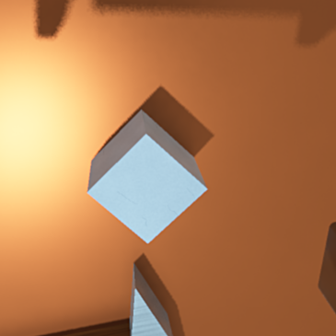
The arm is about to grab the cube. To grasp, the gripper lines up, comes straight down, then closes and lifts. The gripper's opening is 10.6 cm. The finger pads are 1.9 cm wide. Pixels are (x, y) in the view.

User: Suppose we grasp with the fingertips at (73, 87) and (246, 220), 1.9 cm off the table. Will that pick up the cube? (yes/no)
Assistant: yes
